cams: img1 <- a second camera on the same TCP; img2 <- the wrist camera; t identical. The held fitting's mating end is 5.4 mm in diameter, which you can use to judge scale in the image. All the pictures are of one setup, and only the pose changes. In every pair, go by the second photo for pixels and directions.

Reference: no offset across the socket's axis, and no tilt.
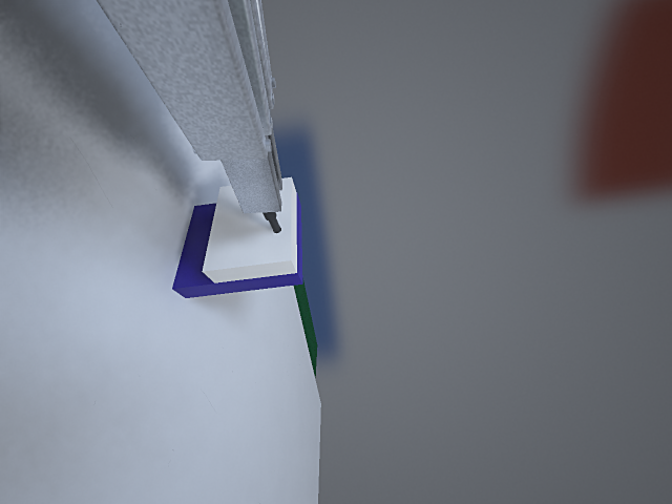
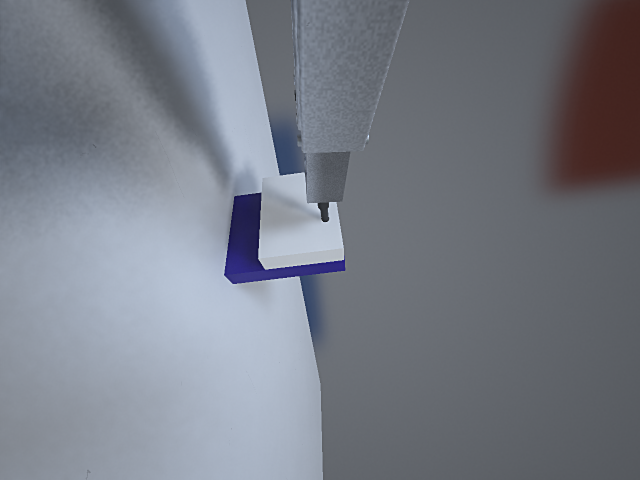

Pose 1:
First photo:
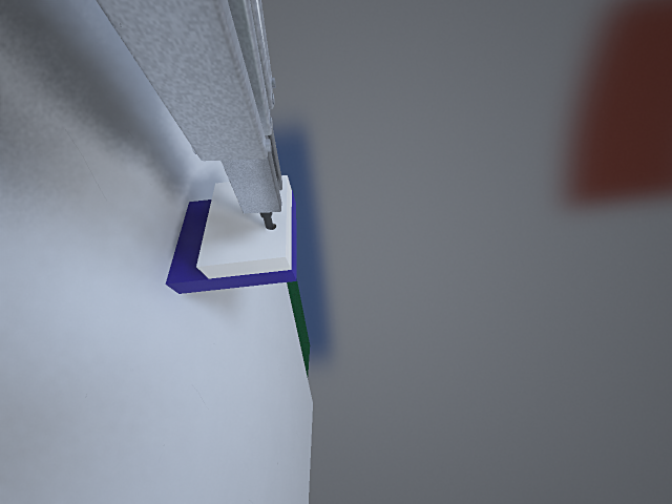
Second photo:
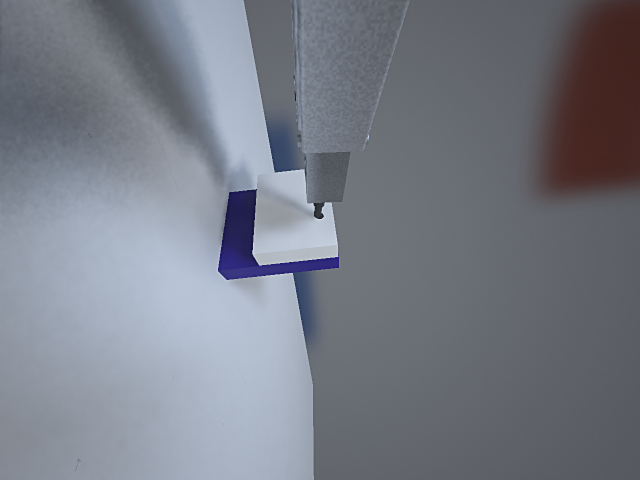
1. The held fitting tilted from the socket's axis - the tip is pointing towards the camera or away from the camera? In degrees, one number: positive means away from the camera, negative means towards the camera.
+5
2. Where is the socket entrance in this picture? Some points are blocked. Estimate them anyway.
[319, 215]
